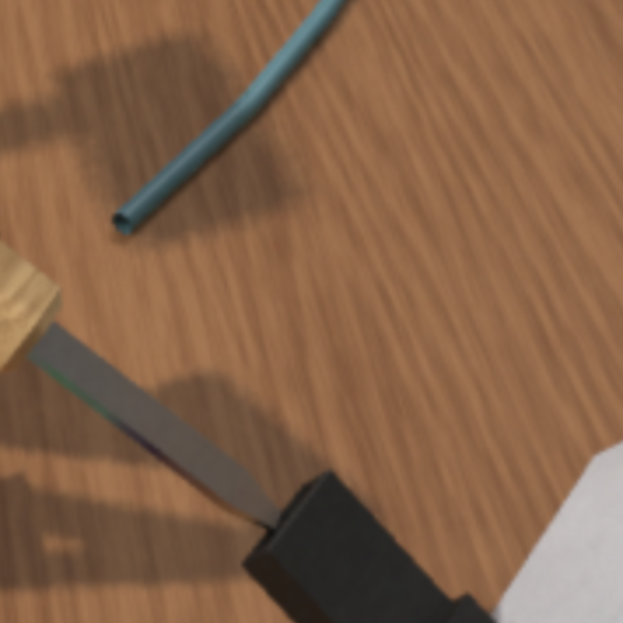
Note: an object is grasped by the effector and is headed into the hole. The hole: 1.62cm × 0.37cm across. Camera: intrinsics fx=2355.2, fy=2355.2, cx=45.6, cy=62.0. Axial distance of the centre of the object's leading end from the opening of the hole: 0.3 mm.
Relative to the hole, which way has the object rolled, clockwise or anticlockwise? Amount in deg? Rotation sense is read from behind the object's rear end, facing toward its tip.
28.6° anticlockwise
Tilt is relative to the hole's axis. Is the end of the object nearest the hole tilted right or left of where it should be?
right
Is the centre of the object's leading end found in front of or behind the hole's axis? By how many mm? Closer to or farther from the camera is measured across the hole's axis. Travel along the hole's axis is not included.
Unclear from this view: probably between 3.0 mm in front and 9.0 mm behind. A closer look or another angle would help.
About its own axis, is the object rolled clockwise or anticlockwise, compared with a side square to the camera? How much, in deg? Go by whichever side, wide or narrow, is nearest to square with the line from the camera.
24.8° clockwise
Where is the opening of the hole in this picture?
(285,515)
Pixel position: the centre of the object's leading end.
(276,521)
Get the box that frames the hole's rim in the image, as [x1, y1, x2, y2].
[252, 479, 317, 552]
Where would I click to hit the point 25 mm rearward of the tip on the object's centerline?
(148,422)
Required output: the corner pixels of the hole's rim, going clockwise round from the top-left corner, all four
(303,487), (317,479), (266,545), (252,552)
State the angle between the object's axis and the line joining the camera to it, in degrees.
81.1
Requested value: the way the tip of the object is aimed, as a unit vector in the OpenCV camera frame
[0.79, 0.61, -0.04]
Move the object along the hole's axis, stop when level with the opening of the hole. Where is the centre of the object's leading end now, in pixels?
(278,523)
